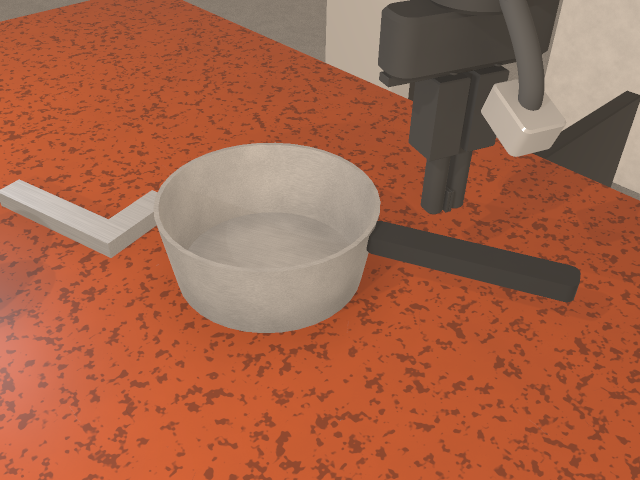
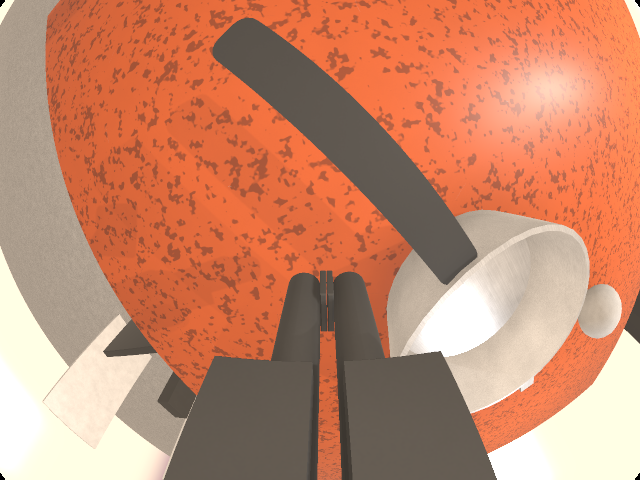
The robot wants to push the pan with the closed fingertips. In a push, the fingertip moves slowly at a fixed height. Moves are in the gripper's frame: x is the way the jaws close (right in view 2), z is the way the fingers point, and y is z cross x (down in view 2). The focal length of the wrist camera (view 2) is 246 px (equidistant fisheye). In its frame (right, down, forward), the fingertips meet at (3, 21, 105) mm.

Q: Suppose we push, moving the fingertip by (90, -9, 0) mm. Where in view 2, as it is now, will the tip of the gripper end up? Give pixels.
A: (504, 260)

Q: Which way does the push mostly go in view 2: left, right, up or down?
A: right

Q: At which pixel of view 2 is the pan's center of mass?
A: (478, 306)

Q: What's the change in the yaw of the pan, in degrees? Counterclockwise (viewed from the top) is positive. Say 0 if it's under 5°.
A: -27
